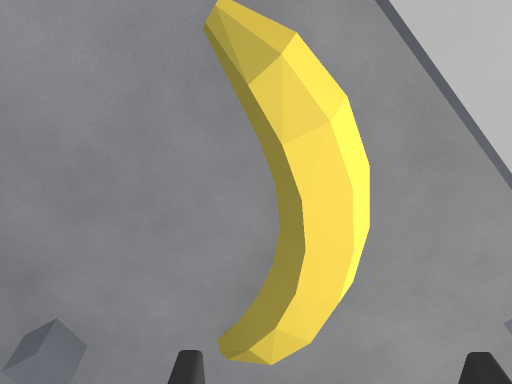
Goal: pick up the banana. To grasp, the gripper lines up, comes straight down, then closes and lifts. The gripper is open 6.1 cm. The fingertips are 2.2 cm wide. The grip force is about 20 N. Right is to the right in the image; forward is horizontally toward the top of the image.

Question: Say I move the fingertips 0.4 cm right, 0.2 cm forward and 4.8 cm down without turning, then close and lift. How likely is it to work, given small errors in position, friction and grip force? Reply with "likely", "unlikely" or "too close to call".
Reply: unlikely
